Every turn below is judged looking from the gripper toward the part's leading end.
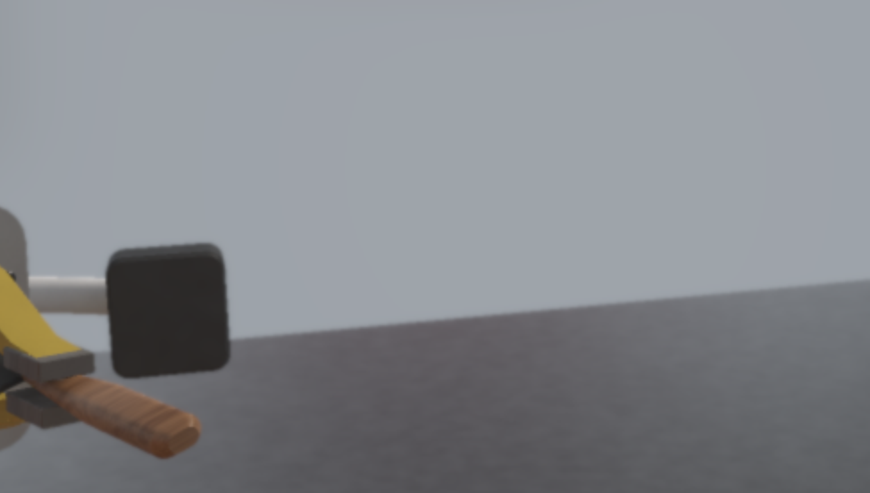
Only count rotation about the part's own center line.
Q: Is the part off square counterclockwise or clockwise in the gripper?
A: Clockwise
